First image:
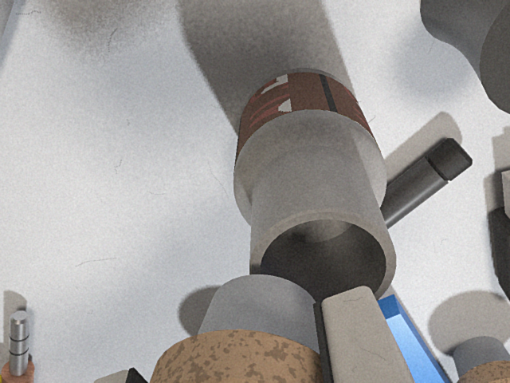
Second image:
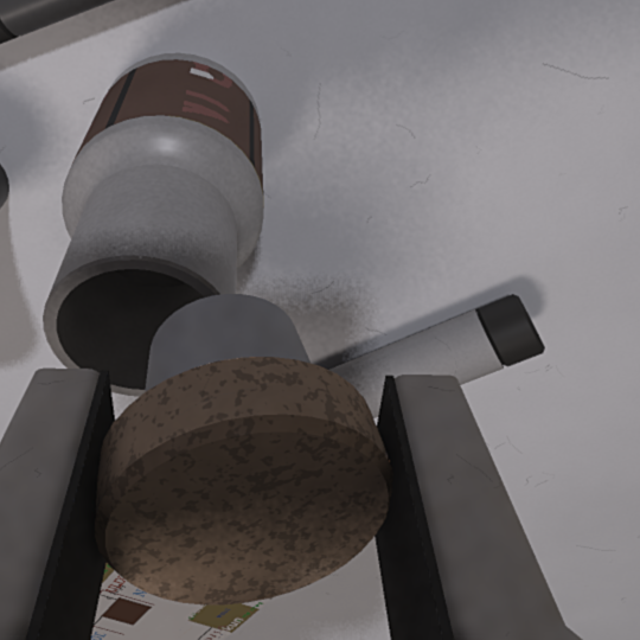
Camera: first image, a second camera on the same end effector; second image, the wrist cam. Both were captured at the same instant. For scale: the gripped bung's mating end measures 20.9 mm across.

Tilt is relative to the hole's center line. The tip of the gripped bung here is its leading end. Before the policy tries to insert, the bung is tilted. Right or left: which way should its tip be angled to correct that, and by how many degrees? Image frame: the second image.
Right, 7.9 degrees
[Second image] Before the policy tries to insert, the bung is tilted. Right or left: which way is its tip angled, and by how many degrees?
Left, 7.9 degrees
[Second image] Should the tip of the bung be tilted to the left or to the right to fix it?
The tip should be tilted to the right.
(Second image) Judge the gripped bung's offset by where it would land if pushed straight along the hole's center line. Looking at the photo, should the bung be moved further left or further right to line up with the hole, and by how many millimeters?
Further left, 11 mm
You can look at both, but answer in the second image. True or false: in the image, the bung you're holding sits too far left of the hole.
False
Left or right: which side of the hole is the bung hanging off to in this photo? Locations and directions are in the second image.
right
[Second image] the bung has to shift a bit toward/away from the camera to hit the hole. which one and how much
away, 3 mm
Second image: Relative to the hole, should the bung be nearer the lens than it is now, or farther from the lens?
Farther
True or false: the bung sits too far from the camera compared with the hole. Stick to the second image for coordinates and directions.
False
